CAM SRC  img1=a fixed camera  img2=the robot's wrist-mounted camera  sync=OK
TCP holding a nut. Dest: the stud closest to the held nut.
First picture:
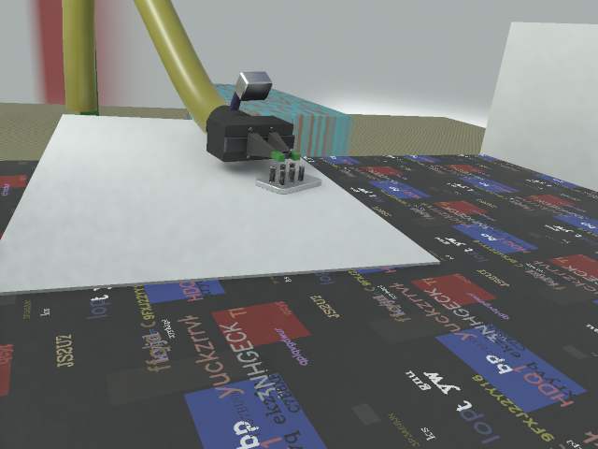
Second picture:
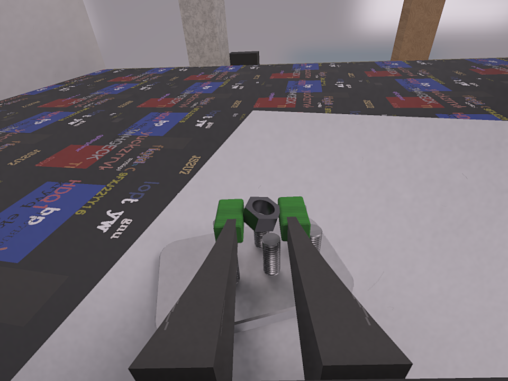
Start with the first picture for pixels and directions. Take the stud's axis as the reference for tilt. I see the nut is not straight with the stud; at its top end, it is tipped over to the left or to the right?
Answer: It is tipped to the left.

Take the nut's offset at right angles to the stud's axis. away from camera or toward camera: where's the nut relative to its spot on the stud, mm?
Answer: away from camera, 2.4 mm

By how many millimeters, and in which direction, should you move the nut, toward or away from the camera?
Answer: 2.4 mm toward the camera

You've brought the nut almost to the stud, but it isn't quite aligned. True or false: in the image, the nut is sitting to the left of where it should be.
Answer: False

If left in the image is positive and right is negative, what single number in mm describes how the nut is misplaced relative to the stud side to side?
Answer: -3.8 mm

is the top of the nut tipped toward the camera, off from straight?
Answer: yes
